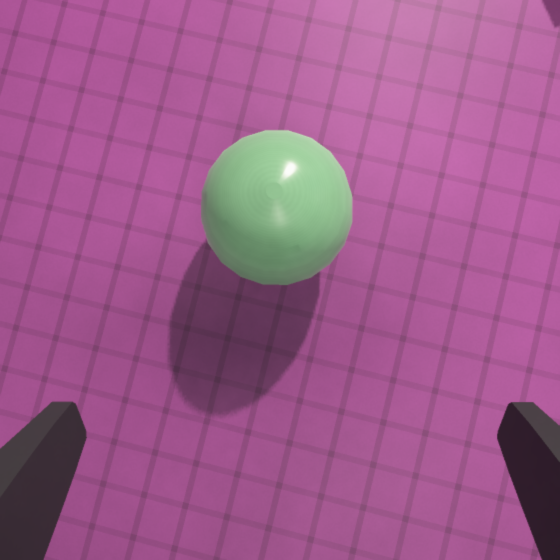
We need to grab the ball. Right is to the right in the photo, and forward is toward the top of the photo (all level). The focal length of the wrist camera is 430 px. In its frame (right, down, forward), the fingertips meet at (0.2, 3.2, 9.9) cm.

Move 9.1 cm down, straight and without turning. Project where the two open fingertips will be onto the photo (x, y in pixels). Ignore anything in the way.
(180, 362) and (399, 361)

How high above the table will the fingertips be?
-0.3 cm

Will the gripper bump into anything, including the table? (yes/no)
yes
